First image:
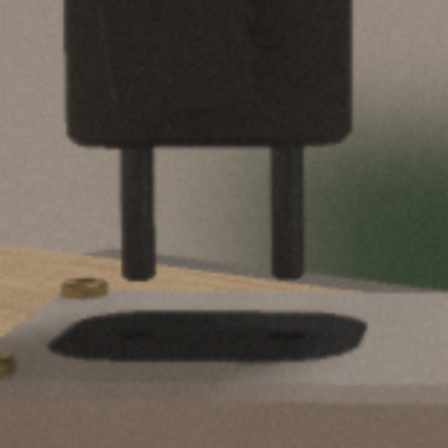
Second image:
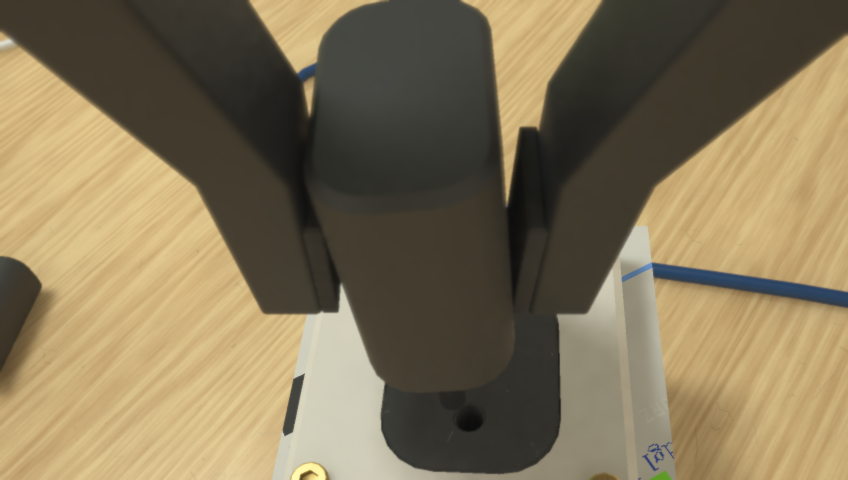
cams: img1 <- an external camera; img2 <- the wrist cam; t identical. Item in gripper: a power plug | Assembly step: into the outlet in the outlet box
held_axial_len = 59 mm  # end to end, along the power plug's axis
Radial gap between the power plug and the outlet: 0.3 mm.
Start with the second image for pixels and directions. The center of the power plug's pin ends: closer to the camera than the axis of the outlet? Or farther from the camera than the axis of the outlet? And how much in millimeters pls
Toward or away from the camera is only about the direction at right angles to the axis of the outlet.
farther, 0.5 mm
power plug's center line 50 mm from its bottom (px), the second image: (412, 142)
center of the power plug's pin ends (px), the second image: (451, 349)
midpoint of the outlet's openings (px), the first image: (211, 334)
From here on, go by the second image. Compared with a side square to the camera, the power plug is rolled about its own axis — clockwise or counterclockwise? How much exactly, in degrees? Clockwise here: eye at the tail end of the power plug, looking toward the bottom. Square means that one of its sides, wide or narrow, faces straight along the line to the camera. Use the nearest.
clockwise, 7.7°
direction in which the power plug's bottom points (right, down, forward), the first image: [0.00, 1.00, 0.09]
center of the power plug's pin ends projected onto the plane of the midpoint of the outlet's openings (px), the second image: (454, 368)
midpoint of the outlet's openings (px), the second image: (471, 368)
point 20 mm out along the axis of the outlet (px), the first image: (208, 178)
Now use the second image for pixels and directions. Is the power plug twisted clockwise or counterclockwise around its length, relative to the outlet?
counterclockwise
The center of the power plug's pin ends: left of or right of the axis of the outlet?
left
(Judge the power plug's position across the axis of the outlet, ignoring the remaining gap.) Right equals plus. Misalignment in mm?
-3.0 mm
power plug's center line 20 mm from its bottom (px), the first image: (211, 123)
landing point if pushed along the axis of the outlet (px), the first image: (214, 329)
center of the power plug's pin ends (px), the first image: (213, 278)
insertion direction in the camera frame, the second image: [0.12, 0.62, 0.78]
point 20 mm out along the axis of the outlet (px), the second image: (462, 306)
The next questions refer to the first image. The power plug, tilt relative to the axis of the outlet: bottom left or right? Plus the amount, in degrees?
0.0°
